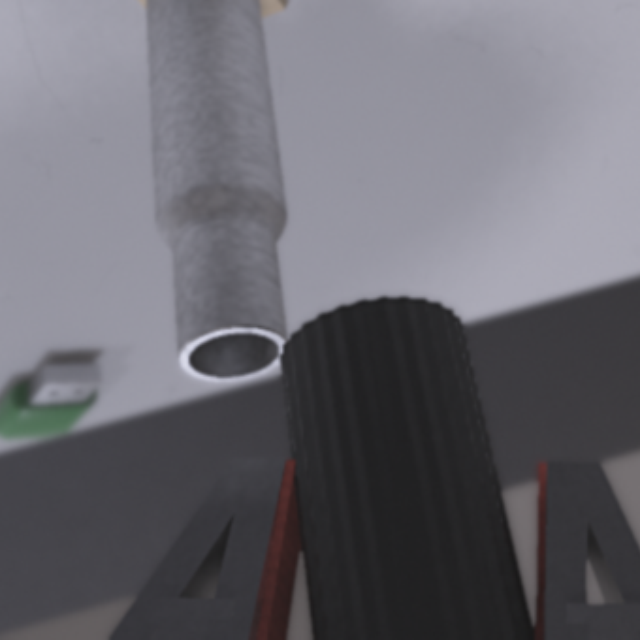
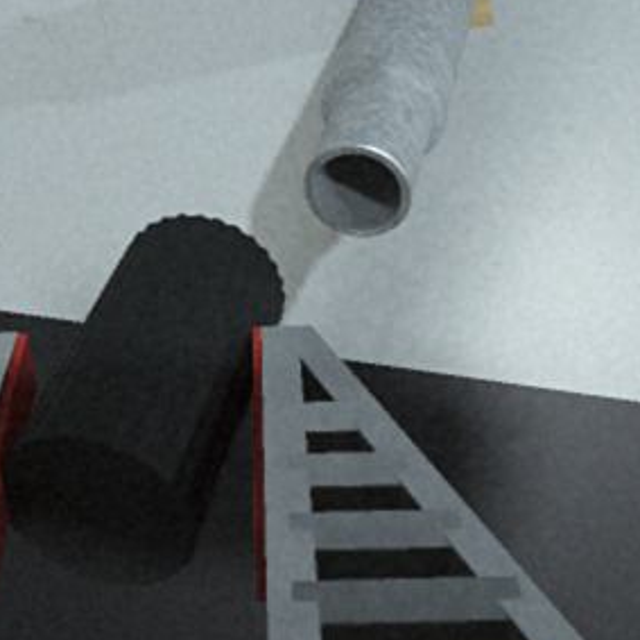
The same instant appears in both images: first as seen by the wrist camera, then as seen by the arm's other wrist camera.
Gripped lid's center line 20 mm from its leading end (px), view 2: (139, 420)
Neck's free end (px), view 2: (357, 192)
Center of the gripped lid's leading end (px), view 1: (373, 346)
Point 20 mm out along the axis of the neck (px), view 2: (316, 316)
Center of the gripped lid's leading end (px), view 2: (203, 284)

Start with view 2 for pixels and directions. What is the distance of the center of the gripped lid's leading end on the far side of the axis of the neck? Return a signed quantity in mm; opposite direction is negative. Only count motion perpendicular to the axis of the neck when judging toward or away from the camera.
12.6
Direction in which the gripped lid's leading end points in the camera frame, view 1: [-0.24, -0.78, 0.58]
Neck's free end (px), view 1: (234, 355)
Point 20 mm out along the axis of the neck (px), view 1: (251, 547)
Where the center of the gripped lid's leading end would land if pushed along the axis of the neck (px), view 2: (222, 244)
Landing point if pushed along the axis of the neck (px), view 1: (362, 282)
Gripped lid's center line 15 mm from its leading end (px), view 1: (400, 498)

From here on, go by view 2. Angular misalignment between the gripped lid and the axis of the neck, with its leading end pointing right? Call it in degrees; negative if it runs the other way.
0.0

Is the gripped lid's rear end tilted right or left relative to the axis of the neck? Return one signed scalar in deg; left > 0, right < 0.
0.0
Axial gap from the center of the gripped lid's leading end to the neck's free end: 7.2 mm
